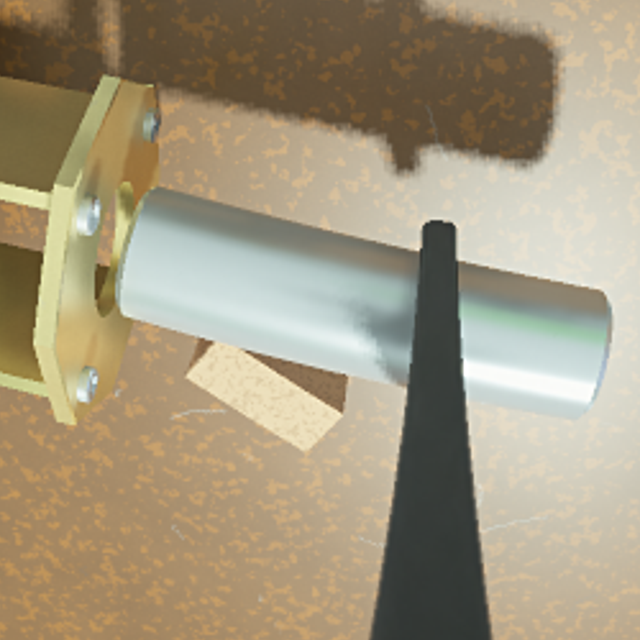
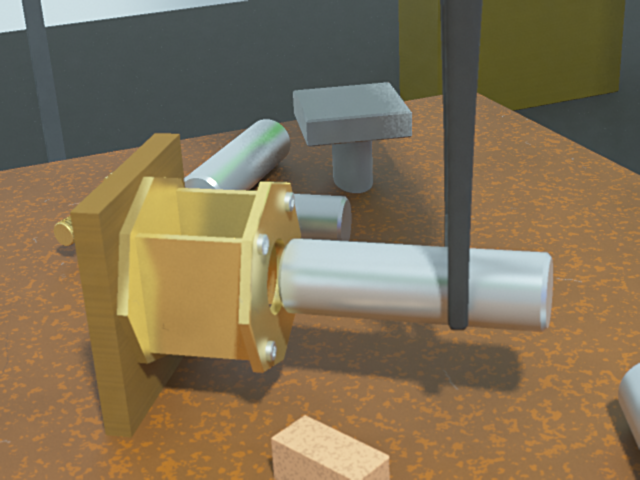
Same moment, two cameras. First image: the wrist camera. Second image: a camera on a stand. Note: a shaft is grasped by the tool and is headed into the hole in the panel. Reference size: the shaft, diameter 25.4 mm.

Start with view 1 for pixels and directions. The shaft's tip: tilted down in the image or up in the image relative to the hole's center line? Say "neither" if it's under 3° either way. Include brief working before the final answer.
Tip at (135, 248)
50 mm back along its center line: (397, 316)
If it were straight, that would be at (402, 294)
The difference has a component of 22.3 px down in the image
At about 5.38 px/mm, that's 22.3 / 5.38 = 4.1 mm
Its rear end leans asin(4.1 / 50) = 5° that way, so its tip points up in the image
Answer: Up
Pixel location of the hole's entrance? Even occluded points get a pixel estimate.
(115, 249)
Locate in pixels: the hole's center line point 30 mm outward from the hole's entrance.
(272, 278)
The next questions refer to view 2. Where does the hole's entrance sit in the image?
(277, 276)
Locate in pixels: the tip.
(289, 275)
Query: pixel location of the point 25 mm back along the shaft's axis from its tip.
(359, 280)
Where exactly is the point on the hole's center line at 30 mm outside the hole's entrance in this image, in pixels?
(363, 281)
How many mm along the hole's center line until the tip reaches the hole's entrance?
3.9 mm
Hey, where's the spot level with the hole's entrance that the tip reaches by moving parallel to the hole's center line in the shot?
(278, 274)
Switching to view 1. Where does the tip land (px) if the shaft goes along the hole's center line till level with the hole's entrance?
(115, 244)
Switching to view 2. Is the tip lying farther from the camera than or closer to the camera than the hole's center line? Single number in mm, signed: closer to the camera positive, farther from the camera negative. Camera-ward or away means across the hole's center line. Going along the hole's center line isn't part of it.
-0.9
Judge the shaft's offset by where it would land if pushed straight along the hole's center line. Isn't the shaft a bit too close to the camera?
No
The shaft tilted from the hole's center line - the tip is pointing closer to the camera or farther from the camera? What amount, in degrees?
5° farther
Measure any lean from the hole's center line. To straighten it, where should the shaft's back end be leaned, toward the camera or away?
It should be leaned away from the camera.
